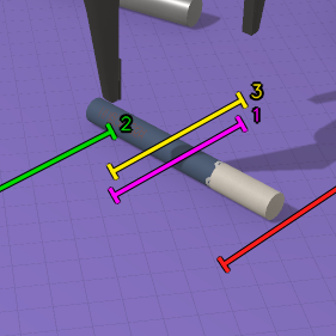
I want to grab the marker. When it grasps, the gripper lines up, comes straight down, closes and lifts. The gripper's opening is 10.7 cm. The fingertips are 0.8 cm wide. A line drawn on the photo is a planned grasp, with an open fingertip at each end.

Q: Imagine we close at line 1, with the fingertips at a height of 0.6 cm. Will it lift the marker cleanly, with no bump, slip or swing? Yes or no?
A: Yes
